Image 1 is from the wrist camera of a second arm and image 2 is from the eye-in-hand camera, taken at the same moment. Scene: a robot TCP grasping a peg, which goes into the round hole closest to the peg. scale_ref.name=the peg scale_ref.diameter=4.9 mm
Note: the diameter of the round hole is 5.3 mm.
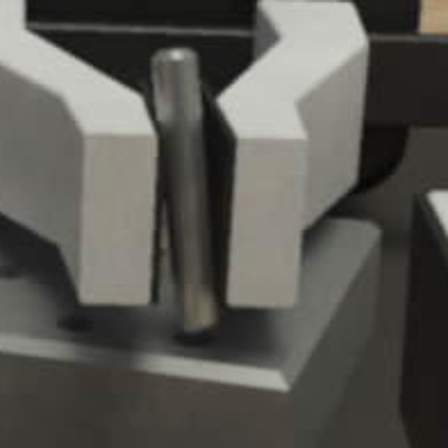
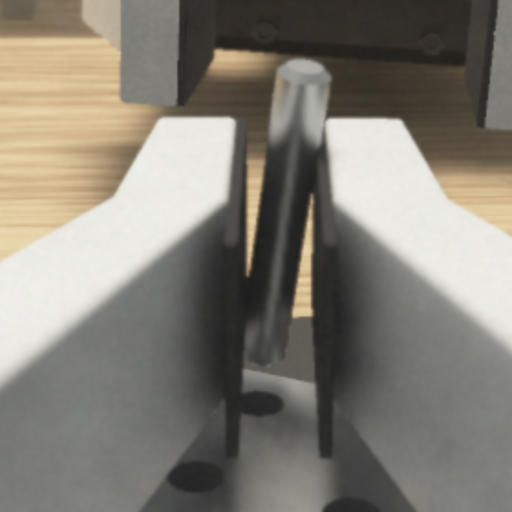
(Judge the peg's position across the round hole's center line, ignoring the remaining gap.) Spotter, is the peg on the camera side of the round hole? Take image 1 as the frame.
Yes

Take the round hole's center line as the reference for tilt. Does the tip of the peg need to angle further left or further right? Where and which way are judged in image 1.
Further left

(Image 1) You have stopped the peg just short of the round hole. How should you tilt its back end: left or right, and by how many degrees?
Right, 7°

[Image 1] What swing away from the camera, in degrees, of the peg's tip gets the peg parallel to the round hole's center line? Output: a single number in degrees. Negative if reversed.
7

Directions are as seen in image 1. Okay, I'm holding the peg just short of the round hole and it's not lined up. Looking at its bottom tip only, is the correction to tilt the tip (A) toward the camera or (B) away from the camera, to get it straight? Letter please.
B

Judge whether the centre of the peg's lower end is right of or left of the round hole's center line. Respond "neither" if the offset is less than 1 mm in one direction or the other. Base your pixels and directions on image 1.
neither
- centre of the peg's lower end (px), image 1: (197, 328)
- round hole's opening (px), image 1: (194, 339)
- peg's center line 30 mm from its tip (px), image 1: (175, 68)
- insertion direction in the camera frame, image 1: [-0.03, 0.93, 0.36]
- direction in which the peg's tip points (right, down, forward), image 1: [0.09, 0.96, 0.25]
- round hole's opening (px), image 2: (258, 403)
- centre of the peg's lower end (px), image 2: (261, 357)
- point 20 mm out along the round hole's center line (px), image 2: (263, 216)
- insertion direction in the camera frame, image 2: [-0.03, 0.93, 0.36]
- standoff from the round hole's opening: 3.0 mm
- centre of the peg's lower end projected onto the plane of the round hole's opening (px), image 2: (260, 383)
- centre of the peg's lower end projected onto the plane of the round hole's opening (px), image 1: (196, 352)

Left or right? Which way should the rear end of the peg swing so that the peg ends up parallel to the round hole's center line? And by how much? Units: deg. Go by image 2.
left, 6°

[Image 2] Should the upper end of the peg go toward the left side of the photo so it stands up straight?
Yes
